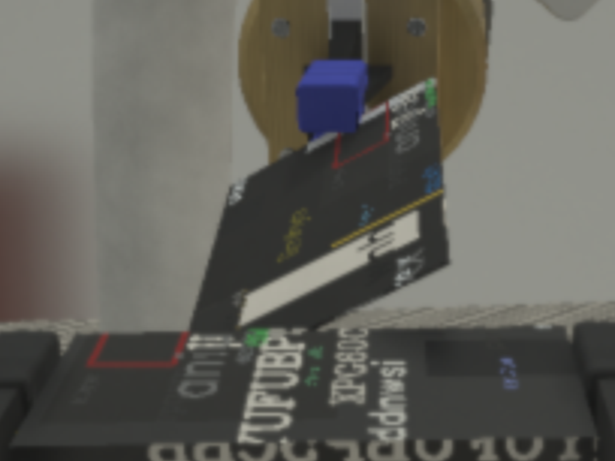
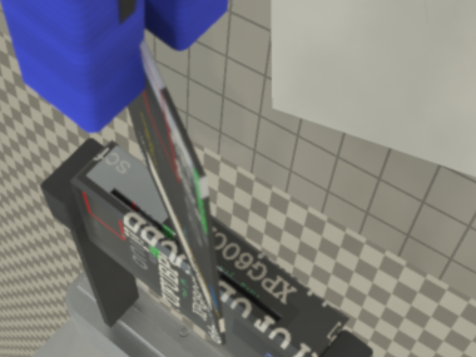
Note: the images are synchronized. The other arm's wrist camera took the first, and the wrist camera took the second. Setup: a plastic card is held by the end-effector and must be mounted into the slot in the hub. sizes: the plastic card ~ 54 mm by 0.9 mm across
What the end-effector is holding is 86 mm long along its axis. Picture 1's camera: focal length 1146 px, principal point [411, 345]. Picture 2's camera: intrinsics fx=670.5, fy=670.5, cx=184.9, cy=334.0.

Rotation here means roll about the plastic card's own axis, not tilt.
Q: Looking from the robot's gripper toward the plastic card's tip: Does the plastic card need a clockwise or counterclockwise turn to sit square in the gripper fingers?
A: Counterclockwise
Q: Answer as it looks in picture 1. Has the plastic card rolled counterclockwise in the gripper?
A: Yes
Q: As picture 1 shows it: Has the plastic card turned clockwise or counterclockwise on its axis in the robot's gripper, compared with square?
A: Counterclockwise
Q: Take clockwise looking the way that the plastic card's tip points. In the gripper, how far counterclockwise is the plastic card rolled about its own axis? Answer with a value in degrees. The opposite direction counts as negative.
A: -28
